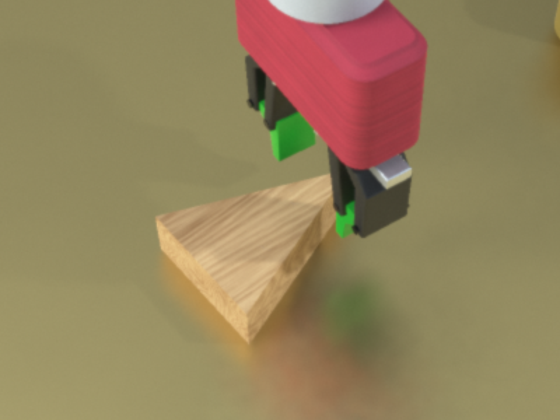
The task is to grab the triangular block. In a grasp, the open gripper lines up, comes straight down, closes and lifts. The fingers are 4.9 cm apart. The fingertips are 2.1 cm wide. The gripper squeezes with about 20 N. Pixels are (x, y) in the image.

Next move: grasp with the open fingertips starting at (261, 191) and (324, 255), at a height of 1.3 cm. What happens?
It's held firmly, and lifts cleanly.
